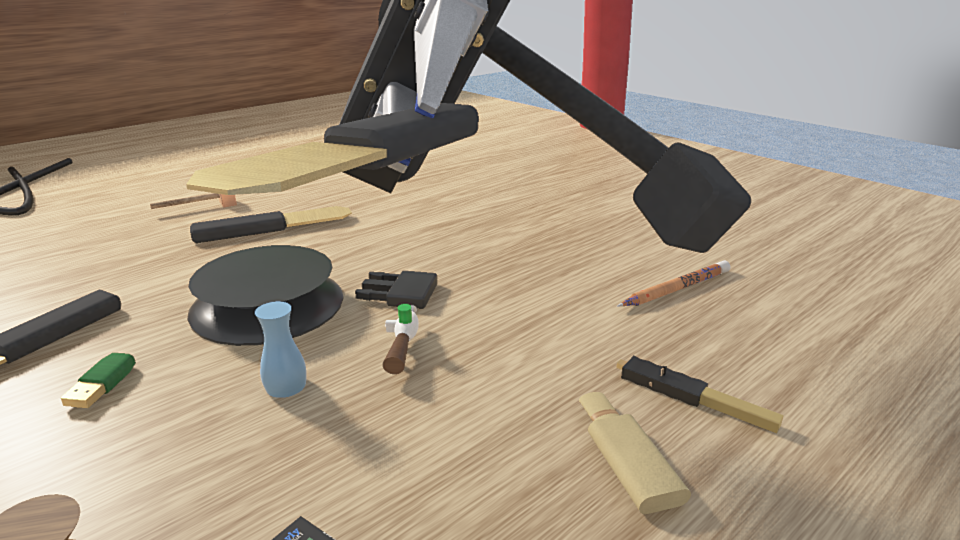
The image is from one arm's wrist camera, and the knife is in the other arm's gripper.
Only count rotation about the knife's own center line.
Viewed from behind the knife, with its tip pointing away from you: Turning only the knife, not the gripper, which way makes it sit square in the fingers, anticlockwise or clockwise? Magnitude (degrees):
31.1 degrees anticlockwise

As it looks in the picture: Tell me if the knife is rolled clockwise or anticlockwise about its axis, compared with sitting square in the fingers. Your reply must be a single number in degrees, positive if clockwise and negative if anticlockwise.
-31.1

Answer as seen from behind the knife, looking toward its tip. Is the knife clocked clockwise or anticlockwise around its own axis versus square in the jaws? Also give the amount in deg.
31.1 degrees clockwise
